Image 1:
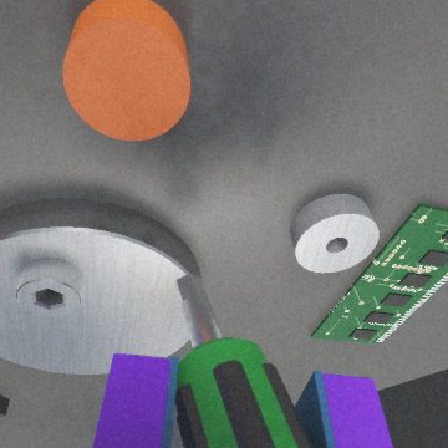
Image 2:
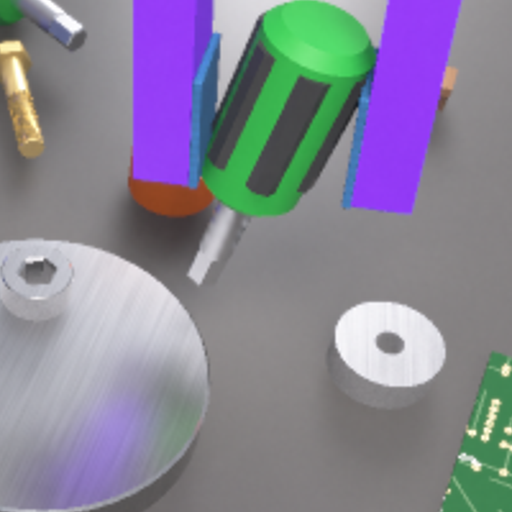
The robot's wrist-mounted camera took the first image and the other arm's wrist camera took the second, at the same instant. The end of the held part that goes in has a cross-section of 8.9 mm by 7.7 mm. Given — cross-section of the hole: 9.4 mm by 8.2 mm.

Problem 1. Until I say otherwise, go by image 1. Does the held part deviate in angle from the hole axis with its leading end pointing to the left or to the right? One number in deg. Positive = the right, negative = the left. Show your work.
Leading end at (187, 282)
50 mm back along its center line: (237, 427)
If it were straight, that would be at (198, 442)
The difference has a component of 34.8 px to the right
At about 4.08 px/mm, that's 34.8 / 4.08 = 8.5 mm
Its tail end leans asin(8.5 / 50) = 10° that way, so its leading end points to the left
Final answer: -10
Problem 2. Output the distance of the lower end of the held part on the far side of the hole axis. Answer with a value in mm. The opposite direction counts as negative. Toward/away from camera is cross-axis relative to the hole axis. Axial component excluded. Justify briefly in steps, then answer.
Image 1: leading end at (187, 282), hole at (49, 299)
Image 2: leading end at (202, 276), hole at (37, 270)
Let g be the gap along the axis, d the offset away from image 1's camera, and s the offset to the right in image 1
s ≈ 41.9 mm
In image 1 it looks -11.4 mm out along the axis: 0.8 g + 0.59 d - 0.1 s = -11.4
In image 2 it looks 0.1 mm out along the axis: 0.67 g - 0.71 d - 0.24 s = 0.1
Solving: g = 0.9 mm, d = -13.4 mm
Final answer: -13.4
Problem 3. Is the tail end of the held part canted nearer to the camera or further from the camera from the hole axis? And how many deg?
7° nearer
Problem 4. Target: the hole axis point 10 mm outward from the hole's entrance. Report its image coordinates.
(44, 325)
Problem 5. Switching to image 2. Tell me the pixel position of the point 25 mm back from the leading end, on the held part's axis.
(236, 206)
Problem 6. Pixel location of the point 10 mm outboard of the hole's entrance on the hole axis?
(37, 244)
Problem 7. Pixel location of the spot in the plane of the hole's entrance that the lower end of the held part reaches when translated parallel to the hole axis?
(201, 278)
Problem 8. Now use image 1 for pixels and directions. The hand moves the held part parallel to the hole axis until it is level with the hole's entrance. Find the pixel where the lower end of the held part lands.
(186, 280)
